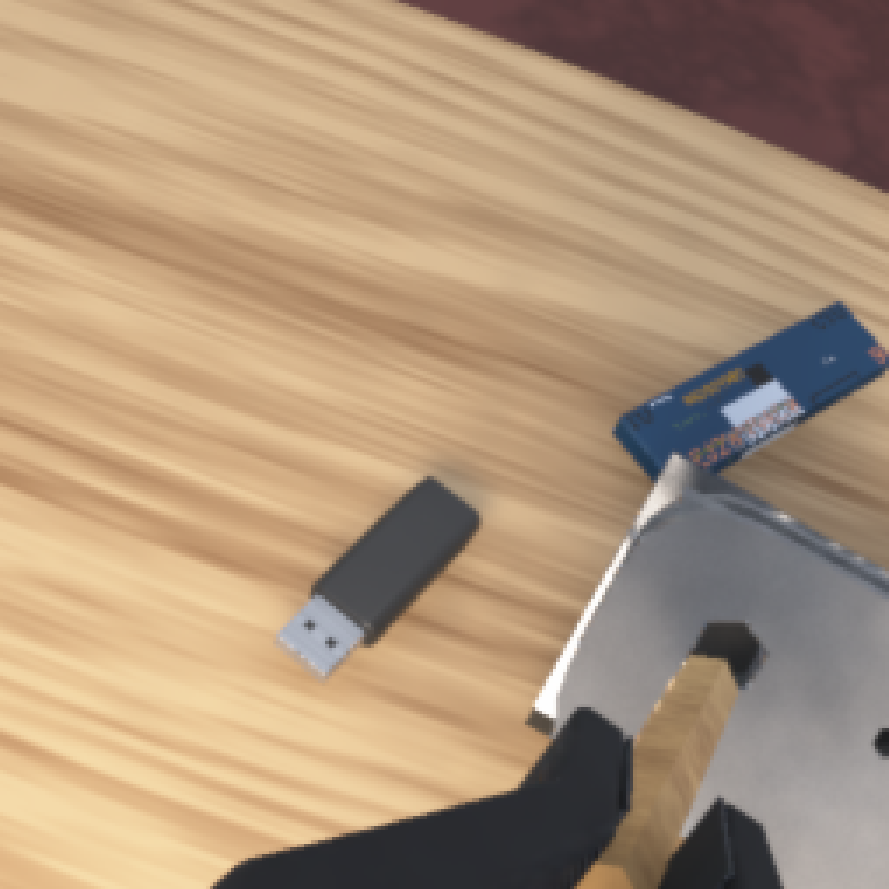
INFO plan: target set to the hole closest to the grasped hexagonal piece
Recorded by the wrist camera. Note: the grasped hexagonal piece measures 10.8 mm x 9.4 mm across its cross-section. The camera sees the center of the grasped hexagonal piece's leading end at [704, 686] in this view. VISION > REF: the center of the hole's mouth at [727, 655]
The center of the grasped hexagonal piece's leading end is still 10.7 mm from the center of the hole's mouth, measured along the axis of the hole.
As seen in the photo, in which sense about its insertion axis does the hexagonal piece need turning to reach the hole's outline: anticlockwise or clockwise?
anticlockwise
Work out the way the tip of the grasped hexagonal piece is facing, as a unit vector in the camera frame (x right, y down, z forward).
[0.16, -0.15, 0.98]
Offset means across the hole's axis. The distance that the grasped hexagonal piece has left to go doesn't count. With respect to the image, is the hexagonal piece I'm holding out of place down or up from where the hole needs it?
down
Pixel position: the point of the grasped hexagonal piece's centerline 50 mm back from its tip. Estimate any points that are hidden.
[652, 787]
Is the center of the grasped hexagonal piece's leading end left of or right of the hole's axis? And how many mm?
left, 3.5 mm
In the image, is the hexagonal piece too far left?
Yes
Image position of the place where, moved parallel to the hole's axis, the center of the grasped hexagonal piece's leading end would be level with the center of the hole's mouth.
[705, 669]
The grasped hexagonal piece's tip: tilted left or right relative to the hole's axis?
right
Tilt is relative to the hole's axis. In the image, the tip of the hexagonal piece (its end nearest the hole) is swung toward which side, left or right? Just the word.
right
